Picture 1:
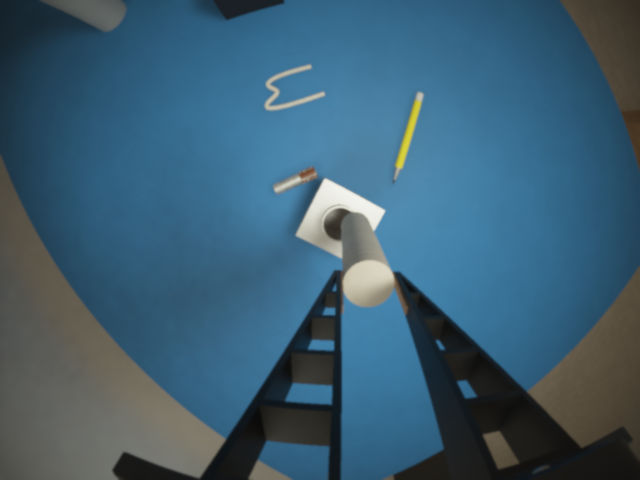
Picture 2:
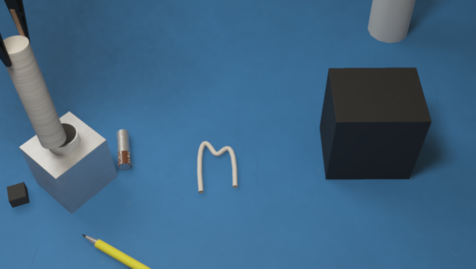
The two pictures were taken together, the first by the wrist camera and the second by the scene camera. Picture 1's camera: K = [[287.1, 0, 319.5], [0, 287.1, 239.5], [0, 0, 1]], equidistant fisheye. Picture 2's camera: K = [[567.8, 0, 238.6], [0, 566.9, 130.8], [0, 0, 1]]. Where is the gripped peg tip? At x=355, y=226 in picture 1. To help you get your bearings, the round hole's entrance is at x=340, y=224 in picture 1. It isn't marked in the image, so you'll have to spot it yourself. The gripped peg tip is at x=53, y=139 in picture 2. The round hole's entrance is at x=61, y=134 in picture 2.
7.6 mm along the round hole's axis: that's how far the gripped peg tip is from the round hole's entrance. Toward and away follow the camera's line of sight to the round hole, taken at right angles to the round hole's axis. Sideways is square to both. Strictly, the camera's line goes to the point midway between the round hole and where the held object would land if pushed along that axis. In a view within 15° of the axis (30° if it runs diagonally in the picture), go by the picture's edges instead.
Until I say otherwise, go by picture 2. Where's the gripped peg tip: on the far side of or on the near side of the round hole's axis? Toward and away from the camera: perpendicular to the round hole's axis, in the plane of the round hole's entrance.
near side

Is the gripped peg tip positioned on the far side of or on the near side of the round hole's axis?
near side

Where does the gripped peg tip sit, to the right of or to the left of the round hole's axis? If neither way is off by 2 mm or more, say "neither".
left

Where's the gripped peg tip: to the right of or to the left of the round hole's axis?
left

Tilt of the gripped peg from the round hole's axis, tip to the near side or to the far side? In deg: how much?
near side, 5°

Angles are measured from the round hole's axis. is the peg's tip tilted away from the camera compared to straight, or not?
no

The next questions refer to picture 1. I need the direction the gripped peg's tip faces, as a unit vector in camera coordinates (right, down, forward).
[0.06, -0.29, 0.96]

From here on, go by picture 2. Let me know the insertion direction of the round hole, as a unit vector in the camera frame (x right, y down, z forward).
[0.01, 0.64, 0.77]

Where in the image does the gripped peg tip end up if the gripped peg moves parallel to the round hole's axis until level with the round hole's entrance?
x=55, y=144

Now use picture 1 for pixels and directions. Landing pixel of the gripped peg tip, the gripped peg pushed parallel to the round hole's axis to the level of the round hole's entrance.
x=354, y=224
